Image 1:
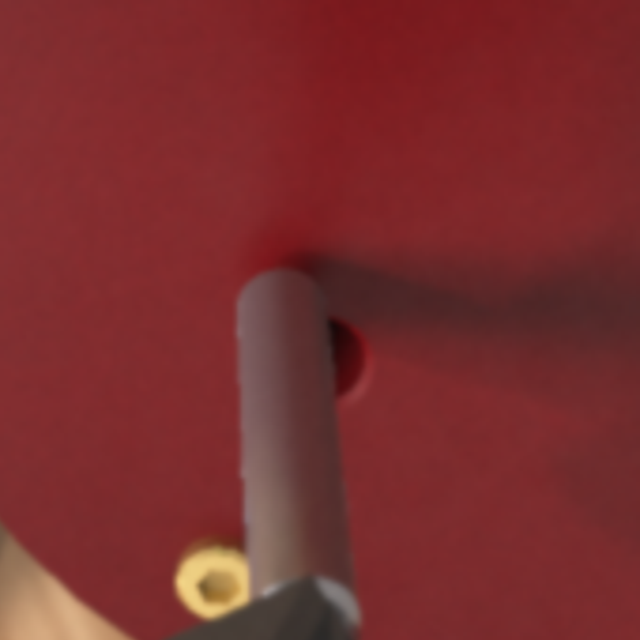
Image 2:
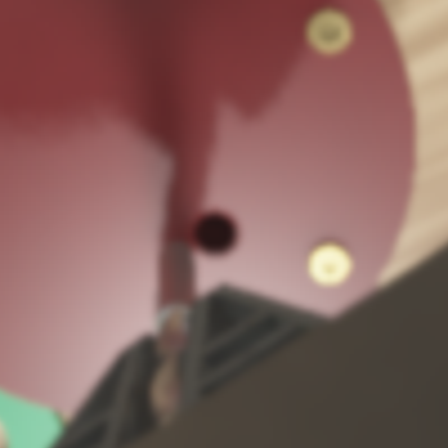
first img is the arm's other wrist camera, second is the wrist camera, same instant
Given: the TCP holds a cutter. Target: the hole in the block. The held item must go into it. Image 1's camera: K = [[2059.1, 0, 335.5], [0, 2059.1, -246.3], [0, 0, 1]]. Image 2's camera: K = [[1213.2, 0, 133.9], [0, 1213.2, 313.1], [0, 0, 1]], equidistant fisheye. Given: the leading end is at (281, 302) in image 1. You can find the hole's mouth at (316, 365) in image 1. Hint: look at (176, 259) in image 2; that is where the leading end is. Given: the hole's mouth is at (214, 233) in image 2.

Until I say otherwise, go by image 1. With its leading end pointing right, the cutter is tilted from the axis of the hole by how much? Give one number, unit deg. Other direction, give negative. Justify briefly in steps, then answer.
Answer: Leading end at (281, 302)
20 mm back along its center line: (298, 536)
If it were straight, that would be at (277, 512)
The difference has a component of 20.7 px right
At about 19.99 px/mm, that's 20.7 / 19.99 = 1.0 mm
Its back end leans asin(1.0 / 20) = 3° that way, so its leading end points left
Final answer: -3
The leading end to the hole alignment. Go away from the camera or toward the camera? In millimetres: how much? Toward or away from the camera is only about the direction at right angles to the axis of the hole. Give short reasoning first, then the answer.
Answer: Image 1: leading end at (281, 302), hole at (316, 365)
Image 2: leading end at (176, 259), hole at (214, 233)
Let g be the gap along the axis, d the offset away from image 1's camera, and s the offset to the right in image 1
s ≈ -2.2 mm
In image 1 it looks -3.6 mm out along the axis: 0.53 g + 0.85 d + 0.01 s = -3.6
In image 2 it looks -4.8 mm across the axis (right is positive): 0.97 d - 0.24 s = -4.8
Solving: g = 2.1 mm, d = -5.5 mm
Final answer: Away, 5.5 mm
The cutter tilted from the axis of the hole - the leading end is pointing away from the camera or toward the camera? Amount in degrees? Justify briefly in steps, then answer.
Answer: If it were straight, the cutter would be seen about 30° from end-on
It's seen about 35° from end-on
Its back end leans 35 - 30 = 5° away from the camera, so its leading end points toward the camera
Final answer: Toward, 5 degrees
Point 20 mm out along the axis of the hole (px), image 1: (320, 579)
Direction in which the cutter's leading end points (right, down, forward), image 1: [-0.07, -0.34, 0.94]
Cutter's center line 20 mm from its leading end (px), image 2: (177, 310)
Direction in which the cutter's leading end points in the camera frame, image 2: [0.03, -0.34, 0.94]
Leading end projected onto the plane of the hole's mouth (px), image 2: (177, 254)
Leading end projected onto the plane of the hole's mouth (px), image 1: (281, 285)
